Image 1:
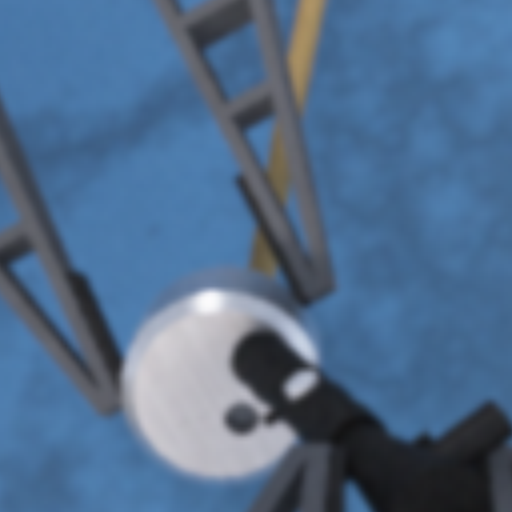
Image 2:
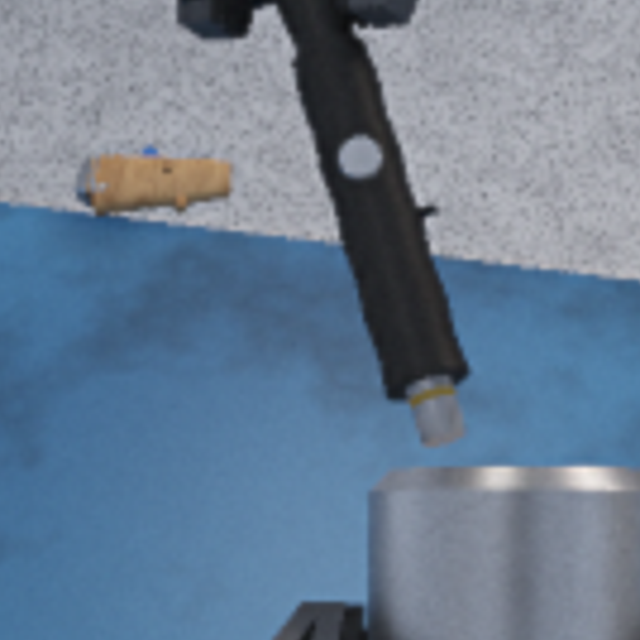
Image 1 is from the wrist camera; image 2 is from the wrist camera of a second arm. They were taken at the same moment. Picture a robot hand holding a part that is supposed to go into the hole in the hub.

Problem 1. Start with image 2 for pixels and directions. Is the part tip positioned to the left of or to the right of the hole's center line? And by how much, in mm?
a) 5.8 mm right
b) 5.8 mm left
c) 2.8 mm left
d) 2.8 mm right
b

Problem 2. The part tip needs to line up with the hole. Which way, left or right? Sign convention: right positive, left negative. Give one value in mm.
5.8

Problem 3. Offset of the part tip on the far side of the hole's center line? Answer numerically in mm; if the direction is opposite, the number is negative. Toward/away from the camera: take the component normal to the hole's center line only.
-8.2

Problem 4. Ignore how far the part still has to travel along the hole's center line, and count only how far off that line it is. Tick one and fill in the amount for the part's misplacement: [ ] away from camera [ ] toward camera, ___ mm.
Toward camera, 8.2 mm

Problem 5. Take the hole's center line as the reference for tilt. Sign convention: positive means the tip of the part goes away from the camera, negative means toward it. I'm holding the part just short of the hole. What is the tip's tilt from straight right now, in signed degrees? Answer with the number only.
-11

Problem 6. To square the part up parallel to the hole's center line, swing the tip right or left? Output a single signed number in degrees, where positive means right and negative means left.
-17

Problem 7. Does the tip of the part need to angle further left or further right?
Further left
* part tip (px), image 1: (246, 348)
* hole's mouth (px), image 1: (241, 418)
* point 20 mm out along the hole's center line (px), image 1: (235, 477)
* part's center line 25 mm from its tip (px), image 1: (318, 411)
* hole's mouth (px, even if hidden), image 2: (512, 471)
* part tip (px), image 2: (445, 439)
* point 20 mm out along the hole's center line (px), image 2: (512, 244)
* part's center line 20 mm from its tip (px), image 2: (379, 222)
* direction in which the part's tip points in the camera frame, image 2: [0.29, 0.91, -0.30]
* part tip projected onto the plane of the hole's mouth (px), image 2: (444, 468)
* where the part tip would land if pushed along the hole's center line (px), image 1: (247, 342)
